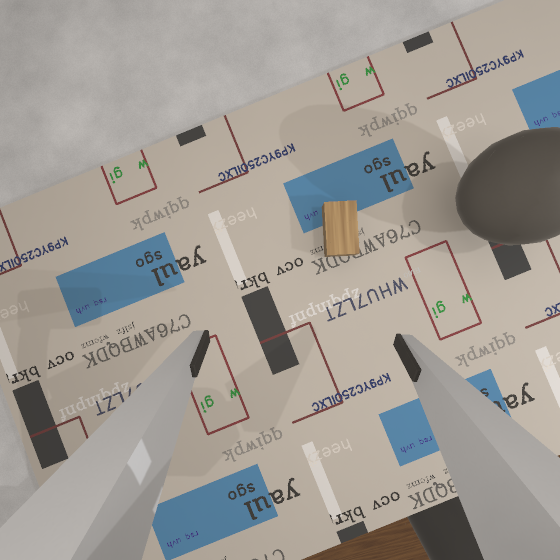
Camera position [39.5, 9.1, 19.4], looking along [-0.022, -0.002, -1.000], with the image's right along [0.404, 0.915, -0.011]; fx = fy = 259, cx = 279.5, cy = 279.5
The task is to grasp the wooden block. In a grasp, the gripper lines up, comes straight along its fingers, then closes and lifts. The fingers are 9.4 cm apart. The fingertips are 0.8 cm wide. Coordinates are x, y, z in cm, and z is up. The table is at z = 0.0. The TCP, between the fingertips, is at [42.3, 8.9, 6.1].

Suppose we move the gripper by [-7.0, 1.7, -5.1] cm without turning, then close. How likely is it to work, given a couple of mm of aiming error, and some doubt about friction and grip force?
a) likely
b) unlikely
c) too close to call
b

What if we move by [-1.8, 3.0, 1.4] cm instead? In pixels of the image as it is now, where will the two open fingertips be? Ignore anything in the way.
[245, 278] and [452, 281]

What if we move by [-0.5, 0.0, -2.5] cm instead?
[217, 319] and [373, 322]
